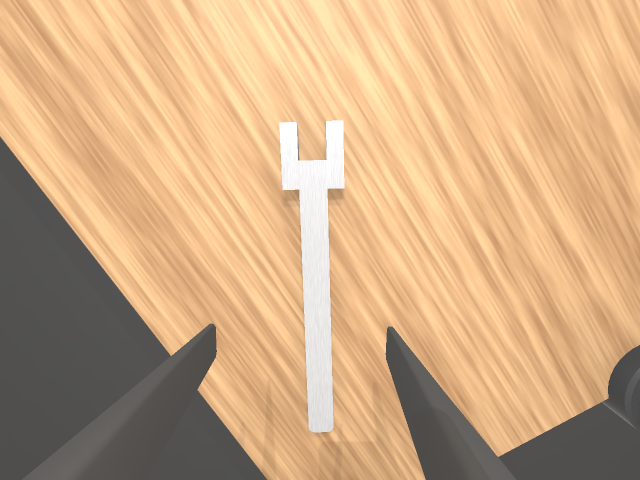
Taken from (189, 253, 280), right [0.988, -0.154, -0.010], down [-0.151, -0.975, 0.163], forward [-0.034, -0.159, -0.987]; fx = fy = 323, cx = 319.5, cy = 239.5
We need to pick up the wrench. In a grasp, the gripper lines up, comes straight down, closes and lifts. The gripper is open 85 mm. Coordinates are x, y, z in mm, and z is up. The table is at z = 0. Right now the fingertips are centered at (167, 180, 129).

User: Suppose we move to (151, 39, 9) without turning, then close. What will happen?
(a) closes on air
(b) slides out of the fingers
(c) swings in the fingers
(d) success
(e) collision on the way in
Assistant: c

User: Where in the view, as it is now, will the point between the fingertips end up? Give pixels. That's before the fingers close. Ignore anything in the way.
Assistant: (317, 422)

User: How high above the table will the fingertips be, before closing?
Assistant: 9 mm
